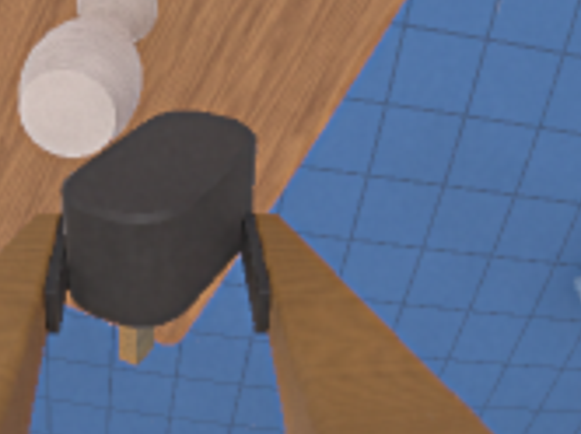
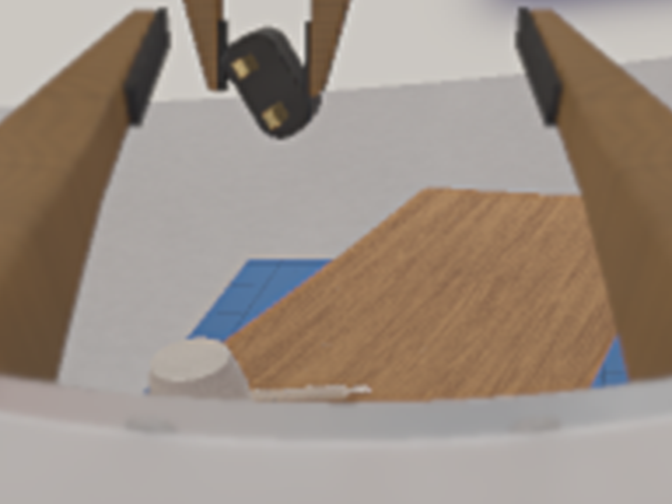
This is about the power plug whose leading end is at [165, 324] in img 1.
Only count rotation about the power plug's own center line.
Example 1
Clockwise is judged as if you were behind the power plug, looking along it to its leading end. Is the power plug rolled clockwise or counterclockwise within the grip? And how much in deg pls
clockwise, 31 degrees
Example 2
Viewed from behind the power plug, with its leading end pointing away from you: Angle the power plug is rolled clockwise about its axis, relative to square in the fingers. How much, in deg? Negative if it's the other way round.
31
